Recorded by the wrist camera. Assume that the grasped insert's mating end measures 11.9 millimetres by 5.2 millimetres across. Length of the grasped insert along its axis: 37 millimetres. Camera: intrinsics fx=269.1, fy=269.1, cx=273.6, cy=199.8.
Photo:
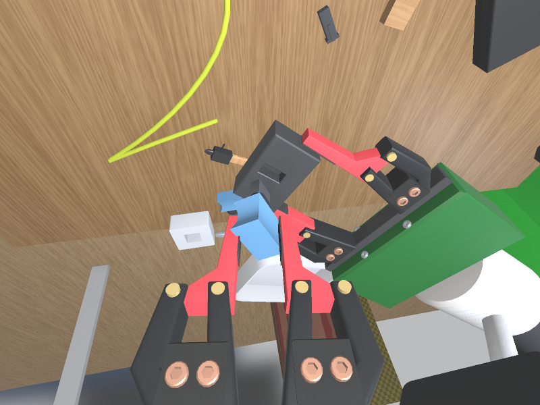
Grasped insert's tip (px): [260, 187]
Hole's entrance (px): [272, 173]
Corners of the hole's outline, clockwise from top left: [264, 163], [286, 175], [279, 183], [258, 172]
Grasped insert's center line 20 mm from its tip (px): [259, 214]
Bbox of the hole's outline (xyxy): [258, 163, 286, 183]
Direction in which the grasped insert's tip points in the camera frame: [-0.01, -0.67, 0.74]
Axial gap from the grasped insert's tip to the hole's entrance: 0 mm
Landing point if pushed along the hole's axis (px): [260, 187]
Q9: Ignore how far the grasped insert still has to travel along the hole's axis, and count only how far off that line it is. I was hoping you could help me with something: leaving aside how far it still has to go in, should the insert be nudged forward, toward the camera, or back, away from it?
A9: forward
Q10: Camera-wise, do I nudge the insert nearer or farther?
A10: nearer
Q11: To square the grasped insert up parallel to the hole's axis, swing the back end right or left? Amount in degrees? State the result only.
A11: 1° left
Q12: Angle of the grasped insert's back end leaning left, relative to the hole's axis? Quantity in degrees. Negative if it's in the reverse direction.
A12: -1
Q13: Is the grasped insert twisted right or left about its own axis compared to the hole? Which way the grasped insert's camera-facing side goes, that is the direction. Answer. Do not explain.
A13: Right
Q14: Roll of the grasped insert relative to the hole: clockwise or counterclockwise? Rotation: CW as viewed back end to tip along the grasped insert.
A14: Clockwise
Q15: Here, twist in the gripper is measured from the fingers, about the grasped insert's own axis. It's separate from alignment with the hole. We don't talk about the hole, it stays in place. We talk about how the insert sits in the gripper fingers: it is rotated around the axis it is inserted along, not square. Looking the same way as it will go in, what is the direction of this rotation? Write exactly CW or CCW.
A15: CCW
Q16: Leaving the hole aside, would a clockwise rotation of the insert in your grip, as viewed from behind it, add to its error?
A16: No
